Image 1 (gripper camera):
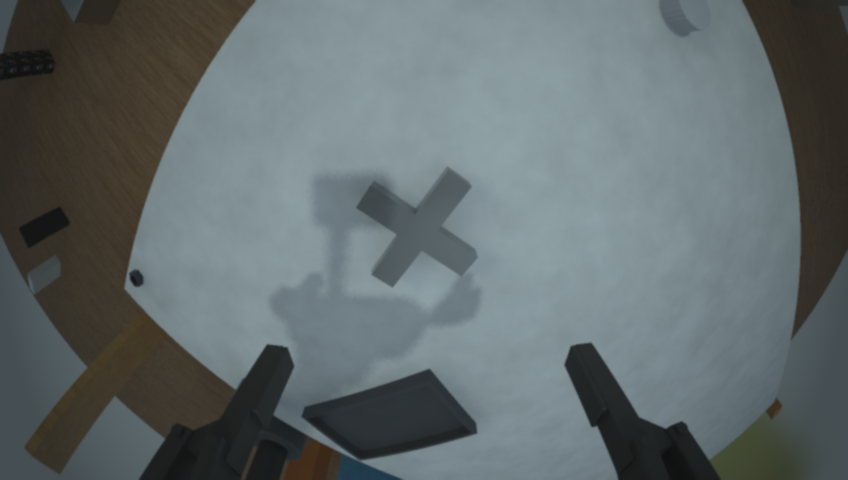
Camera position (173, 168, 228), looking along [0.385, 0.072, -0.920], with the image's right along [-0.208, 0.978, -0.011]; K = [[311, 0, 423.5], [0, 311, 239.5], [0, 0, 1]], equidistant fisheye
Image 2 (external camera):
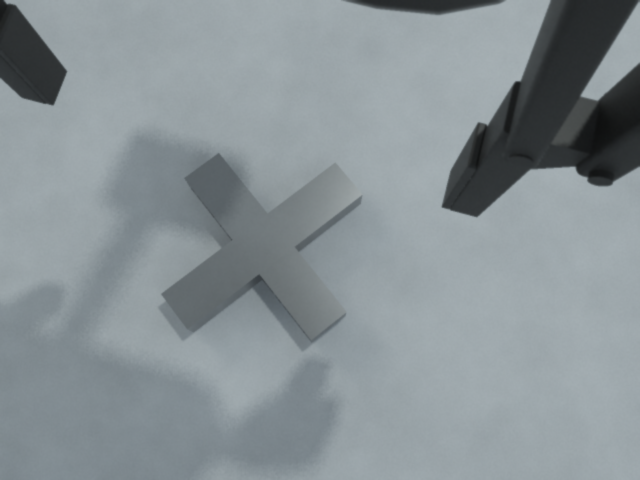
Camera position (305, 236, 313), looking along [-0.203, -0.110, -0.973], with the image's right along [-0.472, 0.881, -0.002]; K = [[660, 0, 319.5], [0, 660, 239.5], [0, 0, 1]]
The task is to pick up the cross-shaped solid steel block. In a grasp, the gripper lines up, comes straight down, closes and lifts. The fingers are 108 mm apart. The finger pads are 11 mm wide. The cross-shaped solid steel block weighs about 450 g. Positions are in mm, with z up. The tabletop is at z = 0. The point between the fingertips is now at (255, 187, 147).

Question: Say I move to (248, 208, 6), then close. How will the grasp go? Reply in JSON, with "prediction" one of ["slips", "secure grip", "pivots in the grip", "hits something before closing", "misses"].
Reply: {"prediction": "hits something before closing"}

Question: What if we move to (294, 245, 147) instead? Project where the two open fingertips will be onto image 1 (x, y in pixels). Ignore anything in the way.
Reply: (417, 434) and (618, 411)

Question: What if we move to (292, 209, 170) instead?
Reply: (331, 461) and (583, 450)

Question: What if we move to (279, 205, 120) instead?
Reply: (346, 361) and (559, 356)

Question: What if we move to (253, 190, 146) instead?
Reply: (299, 355) and (575, 351)
